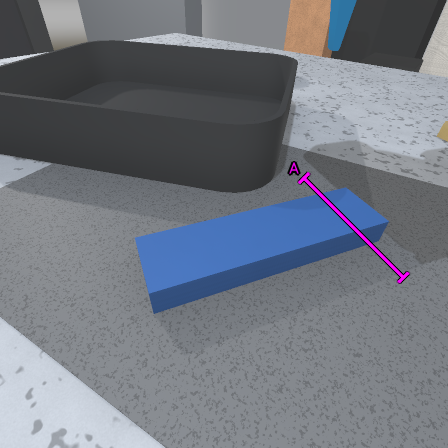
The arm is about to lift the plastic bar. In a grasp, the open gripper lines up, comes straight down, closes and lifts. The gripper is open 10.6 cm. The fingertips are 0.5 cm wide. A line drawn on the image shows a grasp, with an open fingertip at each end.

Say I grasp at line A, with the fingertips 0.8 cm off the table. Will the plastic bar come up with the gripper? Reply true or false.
true

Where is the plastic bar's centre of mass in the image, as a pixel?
(266, 239)
